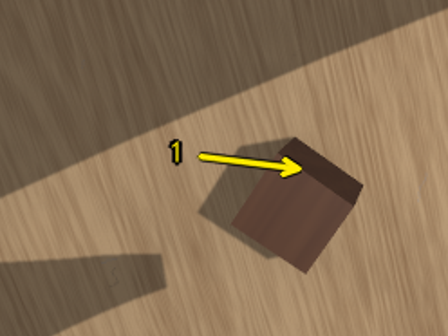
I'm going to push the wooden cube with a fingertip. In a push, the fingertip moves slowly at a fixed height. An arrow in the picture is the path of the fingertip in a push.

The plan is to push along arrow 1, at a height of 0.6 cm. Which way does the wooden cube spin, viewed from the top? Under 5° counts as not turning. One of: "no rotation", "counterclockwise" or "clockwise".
clockwise
